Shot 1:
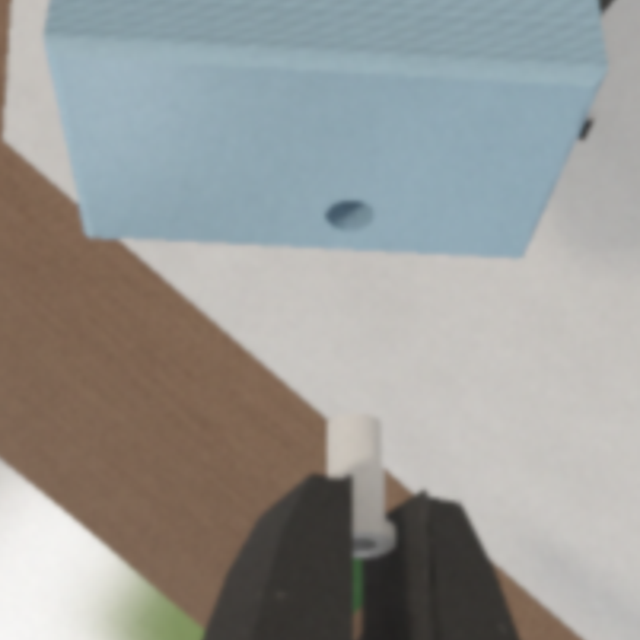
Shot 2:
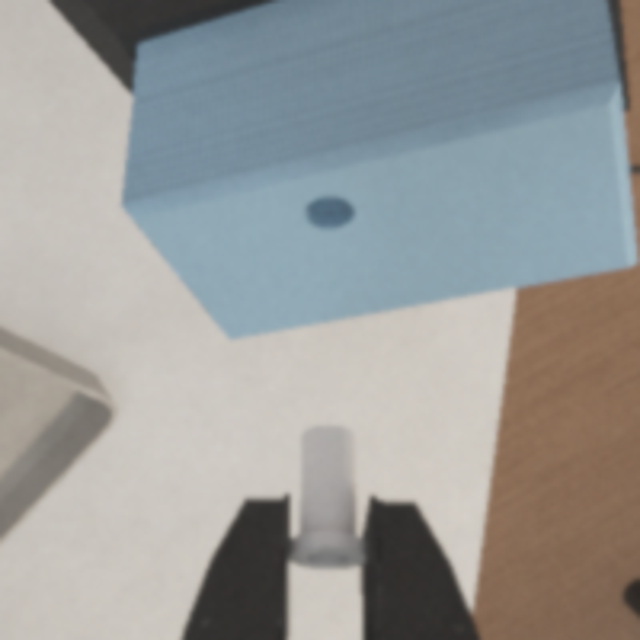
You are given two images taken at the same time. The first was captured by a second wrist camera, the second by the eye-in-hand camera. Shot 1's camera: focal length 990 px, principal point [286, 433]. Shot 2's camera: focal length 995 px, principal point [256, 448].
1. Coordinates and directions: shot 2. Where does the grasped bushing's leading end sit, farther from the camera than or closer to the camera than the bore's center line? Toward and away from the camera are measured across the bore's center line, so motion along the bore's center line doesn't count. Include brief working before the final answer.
Shot 2: tip at [328, 436], bore at [329, 213]
Shot 1: tip at [354, 425], bore at [350, 215]
Let g be the gap along the axis, d the offset away from shot 2's camera, and s the offset to the right in shot 2
s ≈ -0.1 mm
In shot 2 it looks 29.4 mm out along the axis: 0.79 g + 0.62 d = 29.4
In shot 1 it looks 28.0 mm out along the axis: 0.79 g - 0.56 d - 0.26 s = 28.0
Solving: g = 36.3 mm, d = 1.2 mm
Answer: farther
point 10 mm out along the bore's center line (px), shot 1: [350, 269]
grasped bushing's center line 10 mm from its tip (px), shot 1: [355, 492]
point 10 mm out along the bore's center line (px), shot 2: [329, 268]
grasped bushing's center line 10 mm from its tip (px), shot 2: [327, 505]
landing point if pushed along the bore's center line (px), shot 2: [328, 218]
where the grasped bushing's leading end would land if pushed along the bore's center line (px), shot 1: [353, 211]

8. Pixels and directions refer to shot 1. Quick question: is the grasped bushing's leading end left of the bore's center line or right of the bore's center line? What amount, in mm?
0.6 mm right

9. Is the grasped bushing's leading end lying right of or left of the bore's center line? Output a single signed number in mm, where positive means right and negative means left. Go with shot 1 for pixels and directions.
+0.6
